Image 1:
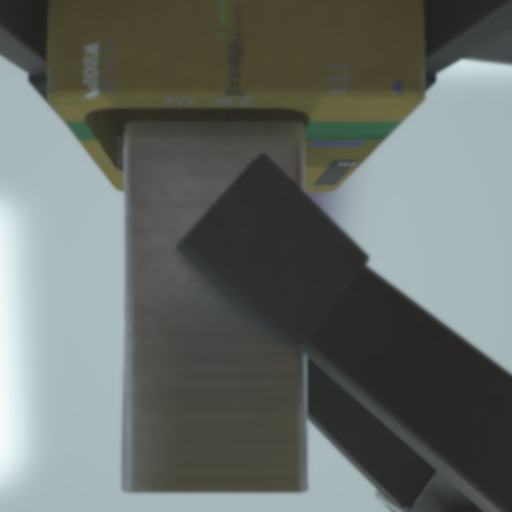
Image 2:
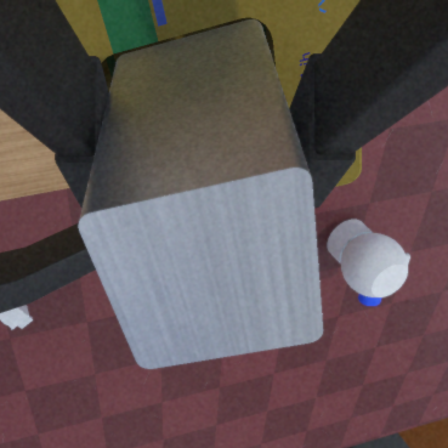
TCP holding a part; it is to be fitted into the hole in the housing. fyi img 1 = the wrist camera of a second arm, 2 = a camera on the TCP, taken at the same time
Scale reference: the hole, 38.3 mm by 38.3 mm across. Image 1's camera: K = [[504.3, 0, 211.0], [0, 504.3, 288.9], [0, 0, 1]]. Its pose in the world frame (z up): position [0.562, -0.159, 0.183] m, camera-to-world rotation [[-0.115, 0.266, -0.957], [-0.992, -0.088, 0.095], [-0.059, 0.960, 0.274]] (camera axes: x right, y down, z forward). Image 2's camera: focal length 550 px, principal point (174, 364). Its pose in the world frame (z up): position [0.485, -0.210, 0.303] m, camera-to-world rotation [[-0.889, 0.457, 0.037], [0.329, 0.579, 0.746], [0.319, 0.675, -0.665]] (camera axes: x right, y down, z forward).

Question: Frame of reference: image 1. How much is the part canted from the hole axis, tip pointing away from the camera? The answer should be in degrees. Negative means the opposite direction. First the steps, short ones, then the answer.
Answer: If it were straight, the part would be seen about 72° from end-on
It's seen about 72° from end-on
Its back end leans 72 - 72 = 0°
Answer: 0
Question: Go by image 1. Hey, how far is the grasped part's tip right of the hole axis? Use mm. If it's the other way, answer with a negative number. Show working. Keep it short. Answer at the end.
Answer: Tip at (214, 151), hole at (199, 147)
Gap along the axis ≈ 0.2 mm
Pushed straight in, it lands at (214, 150)
Its miss has a component of 14.9 px right
Scale that way ≈ 5.03 px/mm
Offset = 14.9 / 5.03 = 3.0 mm
Answer: 3.0
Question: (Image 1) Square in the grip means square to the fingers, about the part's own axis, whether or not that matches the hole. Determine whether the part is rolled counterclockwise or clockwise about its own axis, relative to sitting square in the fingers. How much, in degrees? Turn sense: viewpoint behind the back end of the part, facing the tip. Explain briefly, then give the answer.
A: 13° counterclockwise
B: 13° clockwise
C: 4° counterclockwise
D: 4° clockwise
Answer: Across its tip, its midline runs from (135, 151) to (292, 151)
Square in the fingers, that would run from (135, 145) to (287, 157)
So it's rolled about 13° counterclockwise
Answer: A
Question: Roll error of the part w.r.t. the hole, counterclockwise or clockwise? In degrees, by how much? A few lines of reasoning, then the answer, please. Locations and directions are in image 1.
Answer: Across its tip, its midline runs from (135, 151) to (292, 151)
Matched to the hole, that would run from (135, 151) to (292, 151)
So it's rolled about 0°
Answer: 0°
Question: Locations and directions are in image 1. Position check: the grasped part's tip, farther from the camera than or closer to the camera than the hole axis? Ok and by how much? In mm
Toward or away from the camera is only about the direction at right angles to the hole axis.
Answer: Farther, 1.7 mm
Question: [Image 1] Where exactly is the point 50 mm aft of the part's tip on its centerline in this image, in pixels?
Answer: (214, 403)
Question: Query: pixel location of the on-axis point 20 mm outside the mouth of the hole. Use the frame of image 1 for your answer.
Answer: (199, 248)
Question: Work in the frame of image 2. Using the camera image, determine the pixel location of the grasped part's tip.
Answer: (201, 112)
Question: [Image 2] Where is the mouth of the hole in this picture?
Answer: (196, 126)
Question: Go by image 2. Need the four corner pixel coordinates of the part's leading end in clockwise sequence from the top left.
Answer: (112, 57), (261, 16), (278, 161), (153, 189)
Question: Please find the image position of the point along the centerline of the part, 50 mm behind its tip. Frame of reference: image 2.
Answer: (208, 239)
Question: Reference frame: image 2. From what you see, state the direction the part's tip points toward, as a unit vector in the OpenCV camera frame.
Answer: [0.01, -0.73, 0.69]
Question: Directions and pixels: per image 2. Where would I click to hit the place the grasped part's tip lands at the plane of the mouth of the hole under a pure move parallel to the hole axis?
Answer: (201, 112)
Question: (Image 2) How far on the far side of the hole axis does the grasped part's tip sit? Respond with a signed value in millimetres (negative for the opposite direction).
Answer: -3.2
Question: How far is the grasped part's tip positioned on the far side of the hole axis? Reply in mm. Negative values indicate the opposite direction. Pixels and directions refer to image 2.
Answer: -3.2
